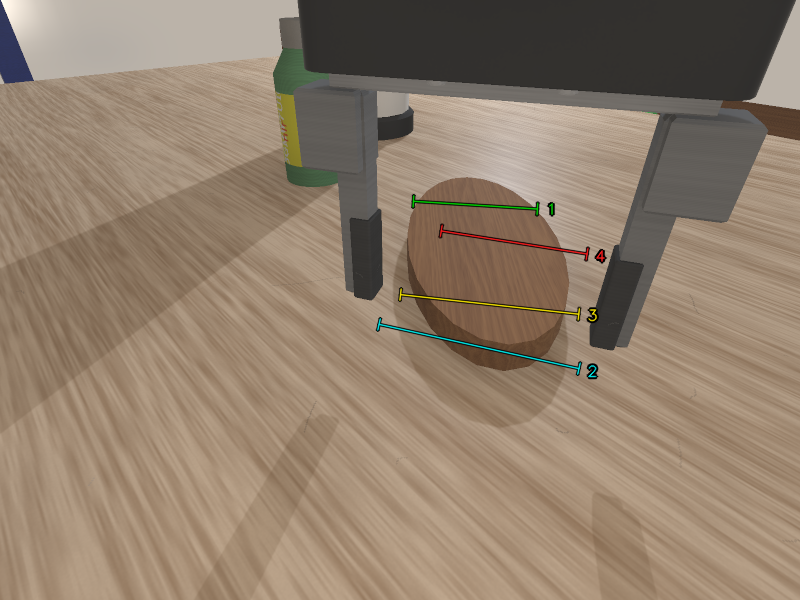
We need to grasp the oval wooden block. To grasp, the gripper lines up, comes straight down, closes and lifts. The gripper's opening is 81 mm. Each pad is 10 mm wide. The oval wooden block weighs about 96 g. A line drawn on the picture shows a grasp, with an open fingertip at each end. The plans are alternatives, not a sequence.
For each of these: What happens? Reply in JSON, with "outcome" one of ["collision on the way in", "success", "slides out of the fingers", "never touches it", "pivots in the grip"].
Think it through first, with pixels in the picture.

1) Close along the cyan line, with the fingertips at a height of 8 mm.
Open fingertips: [379, 324] and [578, 368]
Way in: clear.
The fingers overlap it by 6 mm from their tips.
They meet a corner or a slope.
That's too steep for friction to hold.
Answer: {"outcome": "slides out of the fingers"}

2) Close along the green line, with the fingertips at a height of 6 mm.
Open fingertips: [413, 201] and [537, 208]
Way in: clear.
The fingers overlap it by 8 mm from their tips.
Width at the pads: 63 mm
Once gripped, the pads press on it about 20° from head-on.
Weight: about 96 g
Center of mass: [480, 247], 60 mm horizontally from the middle of where it's gripped
The pads can hold that.
Answer: {"outcome": "success"}

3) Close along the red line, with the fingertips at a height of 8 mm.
Open fingertips: [441, 230] and [587, 253]
Way in: a finger hits the oval wooden block at [431, 215].
Answer: {"outcome": "collision on the way in"}
